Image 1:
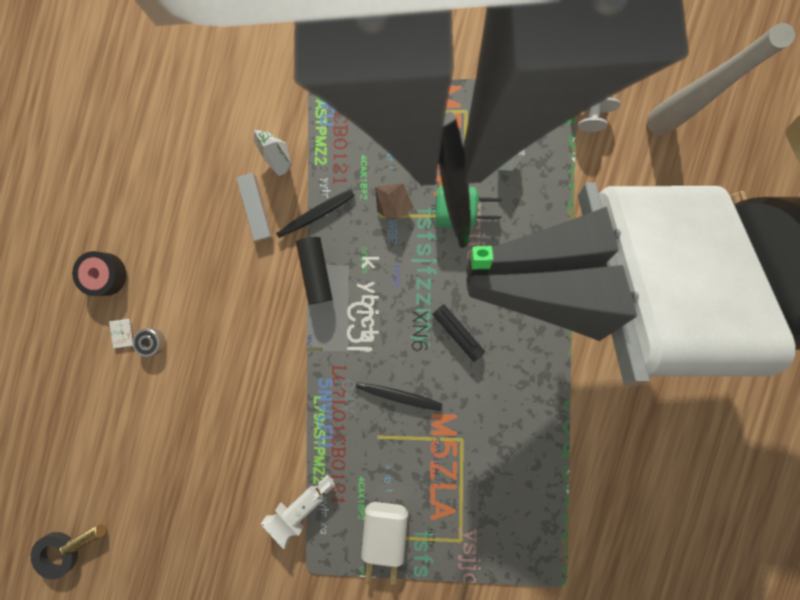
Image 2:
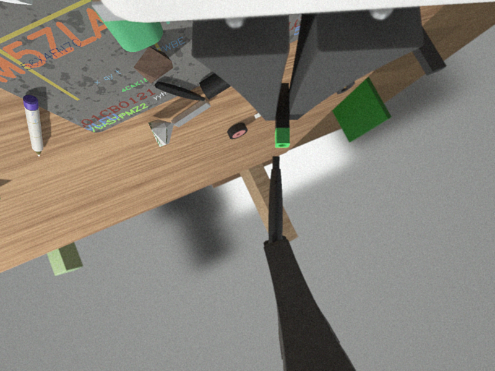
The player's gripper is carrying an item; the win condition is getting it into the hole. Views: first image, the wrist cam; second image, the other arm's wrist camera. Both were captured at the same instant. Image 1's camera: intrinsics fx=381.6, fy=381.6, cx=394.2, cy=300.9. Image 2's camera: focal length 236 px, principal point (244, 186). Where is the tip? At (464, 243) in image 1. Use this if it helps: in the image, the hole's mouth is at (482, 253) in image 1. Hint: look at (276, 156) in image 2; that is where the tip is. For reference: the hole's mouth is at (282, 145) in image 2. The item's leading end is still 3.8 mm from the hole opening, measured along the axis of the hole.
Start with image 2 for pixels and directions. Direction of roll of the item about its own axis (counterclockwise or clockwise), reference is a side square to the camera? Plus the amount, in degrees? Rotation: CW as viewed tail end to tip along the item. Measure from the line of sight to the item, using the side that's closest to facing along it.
Unclear from this view: somewhere between 2° counterclockwise and 52° counterclockwise. A closer look or another angle would help.

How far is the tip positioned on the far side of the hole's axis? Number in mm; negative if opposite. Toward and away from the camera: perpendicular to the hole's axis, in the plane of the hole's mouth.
8

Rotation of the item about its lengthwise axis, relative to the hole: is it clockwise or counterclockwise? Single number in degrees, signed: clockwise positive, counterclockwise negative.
-28

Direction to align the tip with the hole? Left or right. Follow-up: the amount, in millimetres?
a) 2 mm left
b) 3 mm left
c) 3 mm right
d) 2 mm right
c

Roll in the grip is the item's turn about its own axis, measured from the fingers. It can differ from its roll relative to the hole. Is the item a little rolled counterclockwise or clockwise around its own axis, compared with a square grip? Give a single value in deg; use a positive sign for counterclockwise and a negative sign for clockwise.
28

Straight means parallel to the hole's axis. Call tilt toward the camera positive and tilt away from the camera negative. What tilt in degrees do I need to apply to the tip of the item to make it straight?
-10°

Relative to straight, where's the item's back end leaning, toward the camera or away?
It's leaning away from the camera.

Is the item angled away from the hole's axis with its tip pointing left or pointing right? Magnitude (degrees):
Right, 1°

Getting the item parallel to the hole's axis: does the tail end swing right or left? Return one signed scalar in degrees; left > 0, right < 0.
-1

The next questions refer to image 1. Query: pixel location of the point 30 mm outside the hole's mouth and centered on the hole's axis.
(493, 211)

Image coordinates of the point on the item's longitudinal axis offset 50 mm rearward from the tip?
(452, 161)

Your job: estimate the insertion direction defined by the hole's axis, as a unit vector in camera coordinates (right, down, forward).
[0.07, 0.41, 0.91]

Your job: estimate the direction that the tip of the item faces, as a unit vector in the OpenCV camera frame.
[0.24, 0.41, 0.88]

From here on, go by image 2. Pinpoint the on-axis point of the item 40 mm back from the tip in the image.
(275, 226)

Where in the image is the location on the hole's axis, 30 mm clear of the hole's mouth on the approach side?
(283, 203)

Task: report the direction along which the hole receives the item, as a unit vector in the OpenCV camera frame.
[0.00, -1.00, 0.08]

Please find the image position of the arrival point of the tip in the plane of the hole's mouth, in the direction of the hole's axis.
(276, 149)

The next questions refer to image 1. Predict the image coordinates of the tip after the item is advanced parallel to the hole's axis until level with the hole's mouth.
(463, 248)

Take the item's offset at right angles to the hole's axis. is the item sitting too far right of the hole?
no

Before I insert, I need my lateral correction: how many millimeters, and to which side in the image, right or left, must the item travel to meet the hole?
9 mm, right
